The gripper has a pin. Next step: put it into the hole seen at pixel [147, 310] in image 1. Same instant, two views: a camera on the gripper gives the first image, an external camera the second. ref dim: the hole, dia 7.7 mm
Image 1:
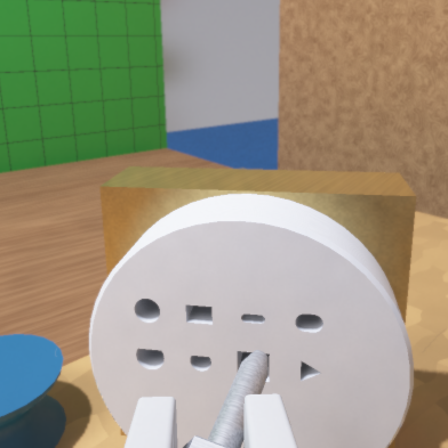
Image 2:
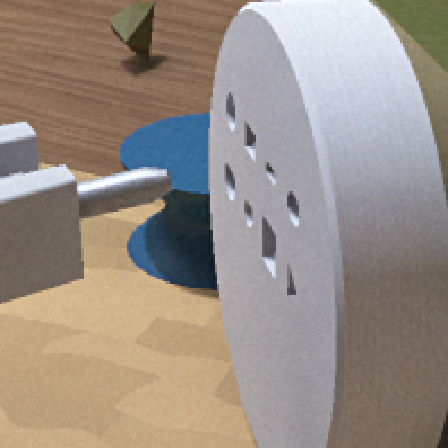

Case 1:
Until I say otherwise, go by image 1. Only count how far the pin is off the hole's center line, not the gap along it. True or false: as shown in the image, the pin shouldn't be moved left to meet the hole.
False
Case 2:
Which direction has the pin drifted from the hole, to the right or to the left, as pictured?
It has drifted to the right.
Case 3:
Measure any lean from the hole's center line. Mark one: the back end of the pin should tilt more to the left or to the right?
right
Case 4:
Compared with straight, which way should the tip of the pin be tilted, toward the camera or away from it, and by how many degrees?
Away from the camera, 20°
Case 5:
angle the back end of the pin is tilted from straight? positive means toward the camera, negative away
-20°
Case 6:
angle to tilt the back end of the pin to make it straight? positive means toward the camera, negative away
+20°
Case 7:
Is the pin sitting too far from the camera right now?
No
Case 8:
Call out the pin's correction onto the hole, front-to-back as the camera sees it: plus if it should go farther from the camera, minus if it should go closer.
+14.0 mm
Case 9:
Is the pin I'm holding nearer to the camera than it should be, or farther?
It's nearer than it should be.
